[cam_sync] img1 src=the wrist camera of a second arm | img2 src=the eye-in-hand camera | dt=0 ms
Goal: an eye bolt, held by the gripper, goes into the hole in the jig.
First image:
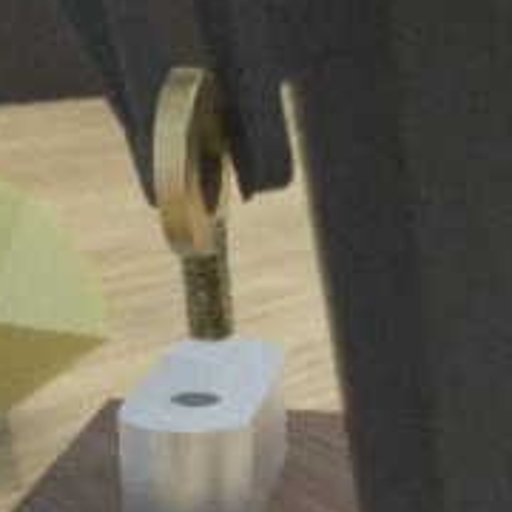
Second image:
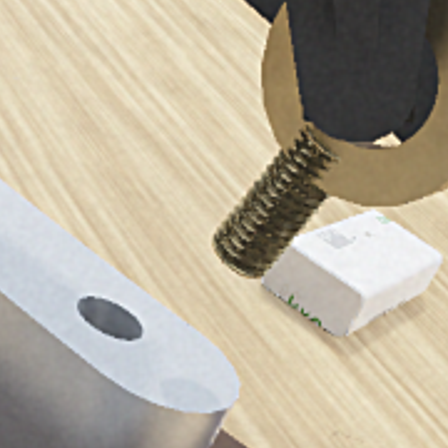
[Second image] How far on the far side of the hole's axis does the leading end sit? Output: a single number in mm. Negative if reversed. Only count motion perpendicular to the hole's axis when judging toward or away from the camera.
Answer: 1.0

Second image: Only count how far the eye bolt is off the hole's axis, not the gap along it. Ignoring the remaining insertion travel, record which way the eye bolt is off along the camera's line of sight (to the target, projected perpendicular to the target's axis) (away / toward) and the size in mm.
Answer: Away, 1.0 mm

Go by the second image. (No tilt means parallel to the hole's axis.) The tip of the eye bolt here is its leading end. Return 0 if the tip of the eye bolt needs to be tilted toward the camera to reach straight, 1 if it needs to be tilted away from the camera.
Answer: 0

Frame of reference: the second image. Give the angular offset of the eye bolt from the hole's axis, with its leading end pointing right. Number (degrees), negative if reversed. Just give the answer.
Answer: -10

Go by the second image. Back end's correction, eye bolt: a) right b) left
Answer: b

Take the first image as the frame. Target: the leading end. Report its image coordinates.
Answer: x=212, y=333

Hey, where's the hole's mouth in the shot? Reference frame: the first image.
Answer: x=195, y=399

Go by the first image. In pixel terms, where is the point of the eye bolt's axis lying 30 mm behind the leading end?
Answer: x=187, y=87

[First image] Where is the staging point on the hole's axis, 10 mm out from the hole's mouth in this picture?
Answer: x=193, y=324

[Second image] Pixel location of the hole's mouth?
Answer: x=110, y=318

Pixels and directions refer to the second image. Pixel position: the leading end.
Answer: x=237, y=256

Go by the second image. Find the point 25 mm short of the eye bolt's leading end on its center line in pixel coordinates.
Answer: x=410, y=43

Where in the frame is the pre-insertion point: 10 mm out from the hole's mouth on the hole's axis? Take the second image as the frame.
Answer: x=156, y=227

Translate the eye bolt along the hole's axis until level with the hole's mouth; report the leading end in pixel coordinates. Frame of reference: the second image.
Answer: x=185, y=352

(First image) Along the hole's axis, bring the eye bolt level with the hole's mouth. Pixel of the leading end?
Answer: x=213, y=416

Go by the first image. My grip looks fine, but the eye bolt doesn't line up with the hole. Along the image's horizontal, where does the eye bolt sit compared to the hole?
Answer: To the right of it.
